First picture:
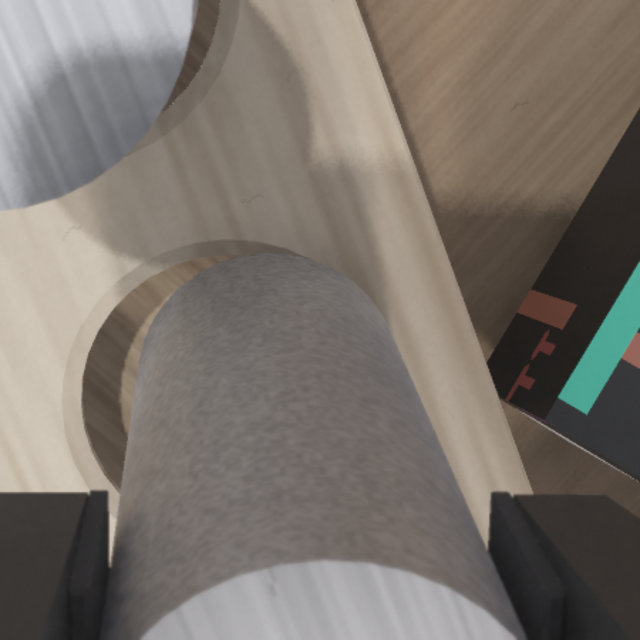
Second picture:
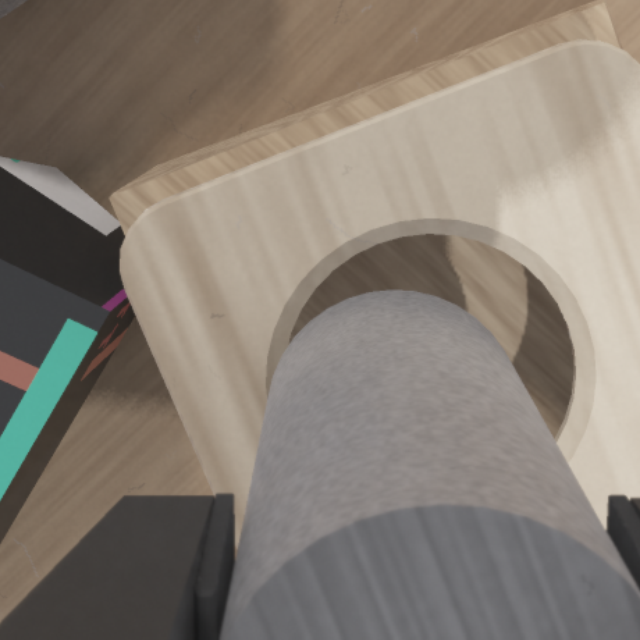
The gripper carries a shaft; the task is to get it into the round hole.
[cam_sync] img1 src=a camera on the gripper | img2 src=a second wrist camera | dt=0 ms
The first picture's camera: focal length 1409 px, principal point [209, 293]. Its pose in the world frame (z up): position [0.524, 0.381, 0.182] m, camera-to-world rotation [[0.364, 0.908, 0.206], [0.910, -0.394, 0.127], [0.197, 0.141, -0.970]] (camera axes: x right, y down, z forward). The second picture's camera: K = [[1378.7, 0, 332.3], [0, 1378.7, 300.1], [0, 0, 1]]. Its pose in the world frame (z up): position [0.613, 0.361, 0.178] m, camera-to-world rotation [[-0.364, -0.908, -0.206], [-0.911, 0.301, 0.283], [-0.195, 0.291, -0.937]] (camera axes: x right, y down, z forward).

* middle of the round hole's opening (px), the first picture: [229, 404]
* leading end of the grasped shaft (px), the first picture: [268, 380]
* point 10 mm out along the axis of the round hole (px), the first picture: [231, 433]
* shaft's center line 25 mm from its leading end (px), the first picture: [280, 468]
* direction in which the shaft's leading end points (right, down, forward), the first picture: [0.00, -0.26, 0.96]
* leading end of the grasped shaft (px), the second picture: [394, 415]
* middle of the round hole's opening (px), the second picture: [430, 381]
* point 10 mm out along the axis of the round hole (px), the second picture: [437, 407]
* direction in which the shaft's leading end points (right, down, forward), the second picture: [0.00, -0.18, 0.98]
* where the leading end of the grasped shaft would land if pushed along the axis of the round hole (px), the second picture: [393, 410]
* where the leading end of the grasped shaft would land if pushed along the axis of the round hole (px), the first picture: [267, 375]

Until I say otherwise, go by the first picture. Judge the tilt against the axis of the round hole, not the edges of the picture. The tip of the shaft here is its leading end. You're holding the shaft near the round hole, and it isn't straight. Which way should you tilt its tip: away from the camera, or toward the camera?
away

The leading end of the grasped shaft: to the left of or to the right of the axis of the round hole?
right

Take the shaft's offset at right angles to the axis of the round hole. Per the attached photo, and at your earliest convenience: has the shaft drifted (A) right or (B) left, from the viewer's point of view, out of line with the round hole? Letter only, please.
A

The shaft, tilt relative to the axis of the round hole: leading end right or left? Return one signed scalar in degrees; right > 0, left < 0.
0

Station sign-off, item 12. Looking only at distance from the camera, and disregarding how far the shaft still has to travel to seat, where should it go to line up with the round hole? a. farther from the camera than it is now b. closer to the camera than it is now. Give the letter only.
a

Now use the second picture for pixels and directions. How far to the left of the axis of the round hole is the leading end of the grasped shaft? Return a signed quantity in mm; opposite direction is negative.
4.8
